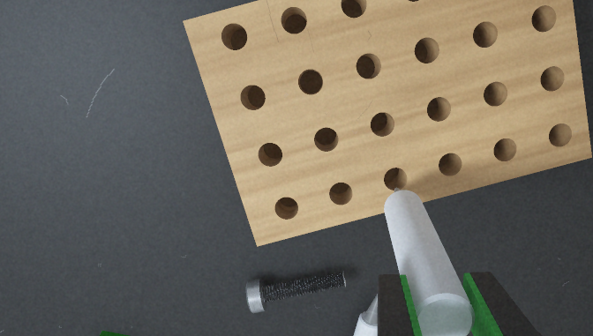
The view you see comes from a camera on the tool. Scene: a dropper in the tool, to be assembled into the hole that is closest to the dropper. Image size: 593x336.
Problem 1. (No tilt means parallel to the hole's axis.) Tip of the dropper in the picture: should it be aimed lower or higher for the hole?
lower
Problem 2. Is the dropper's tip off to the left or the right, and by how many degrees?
The right, 3°
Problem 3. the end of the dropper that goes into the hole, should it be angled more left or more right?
left
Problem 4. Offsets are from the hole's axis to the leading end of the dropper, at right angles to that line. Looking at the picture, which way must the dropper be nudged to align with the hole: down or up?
Up
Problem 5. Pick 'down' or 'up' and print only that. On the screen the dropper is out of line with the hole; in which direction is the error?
down
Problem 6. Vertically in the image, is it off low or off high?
Low
